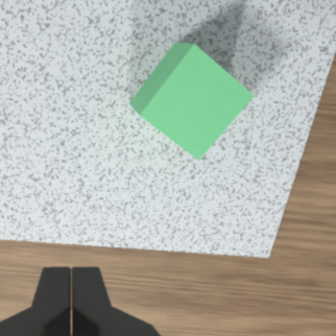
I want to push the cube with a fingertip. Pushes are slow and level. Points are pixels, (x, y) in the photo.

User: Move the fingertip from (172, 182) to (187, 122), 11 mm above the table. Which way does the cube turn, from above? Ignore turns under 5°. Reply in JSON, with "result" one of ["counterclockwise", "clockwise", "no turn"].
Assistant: {"result": "counterclockwise"}
